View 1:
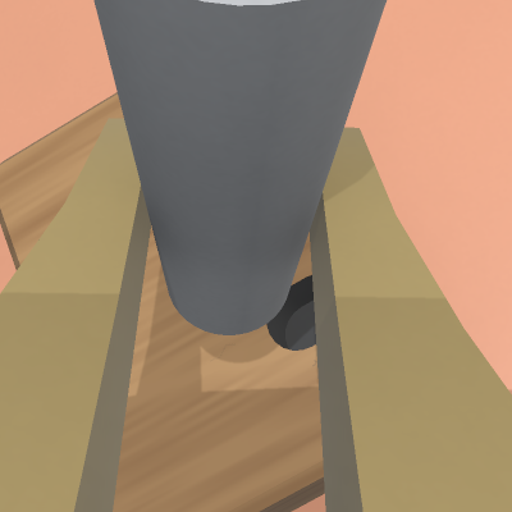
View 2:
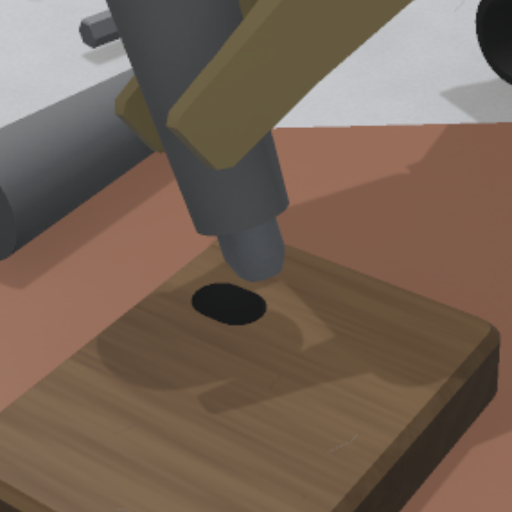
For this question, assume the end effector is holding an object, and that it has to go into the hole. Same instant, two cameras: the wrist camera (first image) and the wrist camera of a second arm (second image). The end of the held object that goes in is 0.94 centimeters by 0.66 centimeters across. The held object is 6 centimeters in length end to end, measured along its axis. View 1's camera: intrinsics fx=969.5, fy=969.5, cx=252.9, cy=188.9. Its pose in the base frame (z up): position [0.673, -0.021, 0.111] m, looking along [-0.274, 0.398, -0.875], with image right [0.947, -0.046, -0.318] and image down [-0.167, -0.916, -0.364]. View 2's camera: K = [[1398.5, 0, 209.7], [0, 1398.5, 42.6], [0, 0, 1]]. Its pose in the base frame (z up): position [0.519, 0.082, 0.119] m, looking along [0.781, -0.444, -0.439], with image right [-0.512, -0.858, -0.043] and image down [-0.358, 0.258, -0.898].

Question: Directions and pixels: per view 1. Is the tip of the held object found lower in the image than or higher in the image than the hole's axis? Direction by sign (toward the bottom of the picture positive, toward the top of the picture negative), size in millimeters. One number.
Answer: 1.2
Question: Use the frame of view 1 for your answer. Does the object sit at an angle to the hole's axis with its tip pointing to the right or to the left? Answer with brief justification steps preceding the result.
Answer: Tip at (227, 306)
30 mm back along its center line: (232, 163)
If it were straight, that would be at (96, 207)
The difference has a component of 125.1 px to the right
At about 11.87 px/mm, that's 125.1 / 11.87 = 10.5 mm
Its tail end leans asin(10.5 / 30) = 20° that way, so its tip points to the left
So: Left
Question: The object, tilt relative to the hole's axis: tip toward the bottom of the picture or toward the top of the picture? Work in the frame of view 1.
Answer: Down
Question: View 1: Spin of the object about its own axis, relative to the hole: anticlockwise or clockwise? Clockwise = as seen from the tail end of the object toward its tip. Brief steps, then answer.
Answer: Across its tip, its midline runs from (195, 305) to (259, 308)
Matched to the hole, that would run from (197, 318) to (256, 294)
So it's rolled about 26° clockwise
So: Clockwise
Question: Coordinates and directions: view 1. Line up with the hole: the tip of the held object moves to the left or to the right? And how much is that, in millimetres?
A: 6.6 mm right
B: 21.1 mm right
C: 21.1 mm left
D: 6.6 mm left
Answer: A
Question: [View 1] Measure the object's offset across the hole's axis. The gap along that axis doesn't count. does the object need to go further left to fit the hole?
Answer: no
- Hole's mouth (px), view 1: (309, 311)
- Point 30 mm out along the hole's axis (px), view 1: (214, 221)
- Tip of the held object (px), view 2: (260, 271)
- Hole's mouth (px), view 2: (228, 303)
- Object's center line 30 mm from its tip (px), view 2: (186, 41)
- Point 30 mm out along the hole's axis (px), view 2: (219, 98)
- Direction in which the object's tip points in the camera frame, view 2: [0.30, 0.94, 0.17]
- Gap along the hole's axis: 8.6 mm
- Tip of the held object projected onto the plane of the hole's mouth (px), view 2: (262, 327)
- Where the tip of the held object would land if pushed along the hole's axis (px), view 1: (253, 326)
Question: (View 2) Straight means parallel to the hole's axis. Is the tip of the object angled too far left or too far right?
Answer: Too far right
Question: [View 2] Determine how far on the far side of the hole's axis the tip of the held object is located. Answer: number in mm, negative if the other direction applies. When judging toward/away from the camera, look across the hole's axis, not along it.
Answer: -5.2
